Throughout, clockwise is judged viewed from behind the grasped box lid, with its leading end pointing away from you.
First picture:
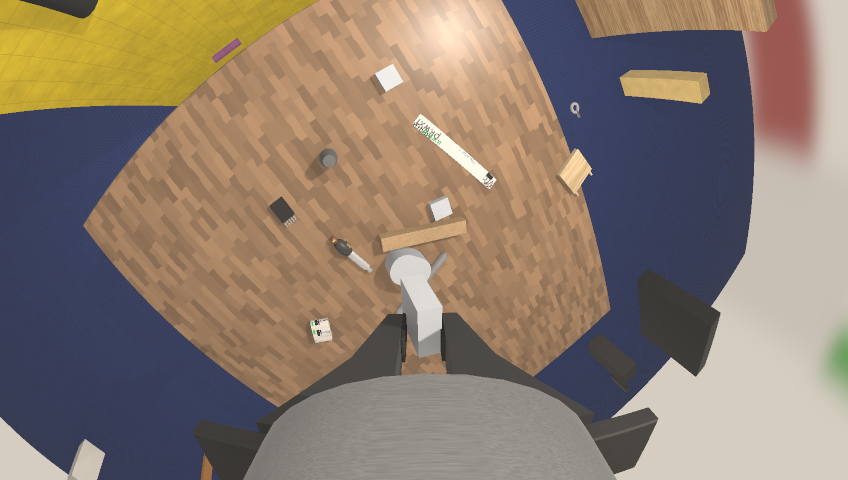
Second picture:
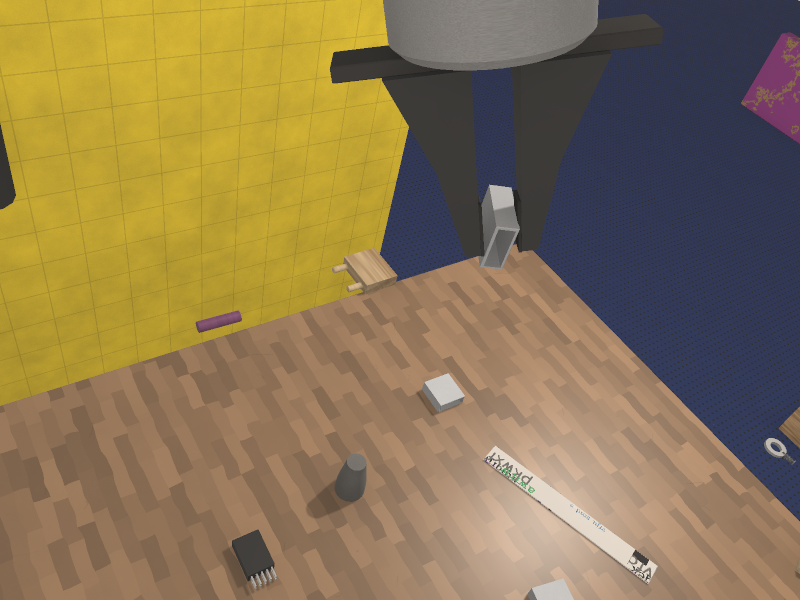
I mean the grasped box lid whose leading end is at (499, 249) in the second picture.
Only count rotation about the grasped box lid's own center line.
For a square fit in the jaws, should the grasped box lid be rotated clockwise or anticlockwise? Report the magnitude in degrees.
17° clockwise
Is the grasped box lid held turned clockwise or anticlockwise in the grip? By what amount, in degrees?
17° anticlockwise
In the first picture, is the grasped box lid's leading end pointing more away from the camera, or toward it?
away
